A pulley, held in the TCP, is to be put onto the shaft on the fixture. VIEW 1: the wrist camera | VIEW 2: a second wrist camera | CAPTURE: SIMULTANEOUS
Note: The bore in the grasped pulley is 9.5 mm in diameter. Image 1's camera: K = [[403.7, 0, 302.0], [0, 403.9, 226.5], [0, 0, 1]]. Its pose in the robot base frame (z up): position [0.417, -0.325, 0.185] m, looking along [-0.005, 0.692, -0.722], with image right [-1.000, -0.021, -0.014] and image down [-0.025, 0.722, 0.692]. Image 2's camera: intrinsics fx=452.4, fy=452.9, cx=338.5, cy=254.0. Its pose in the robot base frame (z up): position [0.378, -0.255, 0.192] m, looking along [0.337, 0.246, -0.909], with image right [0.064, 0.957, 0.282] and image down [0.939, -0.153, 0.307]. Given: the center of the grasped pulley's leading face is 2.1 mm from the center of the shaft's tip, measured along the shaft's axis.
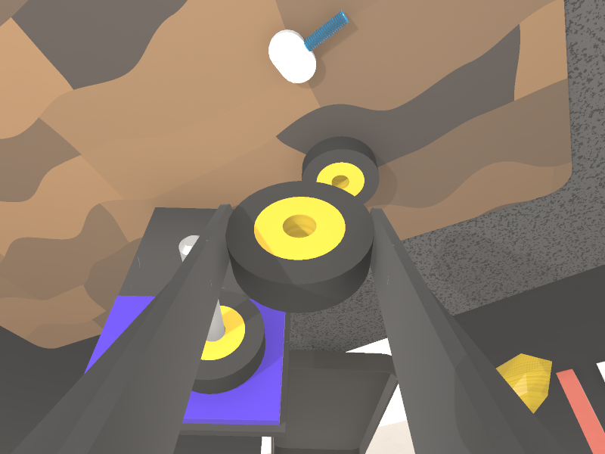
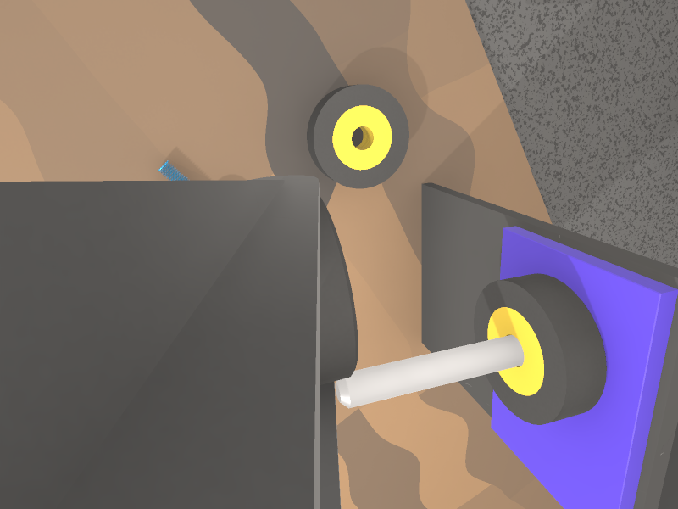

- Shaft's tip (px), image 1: [191, 240]
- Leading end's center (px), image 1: [301, 256]
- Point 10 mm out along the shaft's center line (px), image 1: [186, 217]
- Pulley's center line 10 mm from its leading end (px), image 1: [299, 233]
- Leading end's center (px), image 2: [327, 281]
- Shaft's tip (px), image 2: [337, 392]
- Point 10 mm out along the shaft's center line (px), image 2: [300, 401]
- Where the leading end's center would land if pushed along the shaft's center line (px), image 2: [337, 279]
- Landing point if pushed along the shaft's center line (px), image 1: [300, 261]

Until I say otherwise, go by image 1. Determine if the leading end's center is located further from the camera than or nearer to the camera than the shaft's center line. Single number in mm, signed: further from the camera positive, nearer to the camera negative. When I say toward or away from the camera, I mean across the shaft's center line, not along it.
-14

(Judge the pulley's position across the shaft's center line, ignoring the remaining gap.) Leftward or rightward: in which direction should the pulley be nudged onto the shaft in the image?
Leftward

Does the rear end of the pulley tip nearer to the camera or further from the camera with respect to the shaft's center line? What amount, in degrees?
1° further

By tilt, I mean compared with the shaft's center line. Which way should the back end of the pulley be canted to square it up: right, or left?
It should be canted right.

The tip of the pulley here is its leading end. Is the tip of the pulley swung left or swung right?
It's swung right.
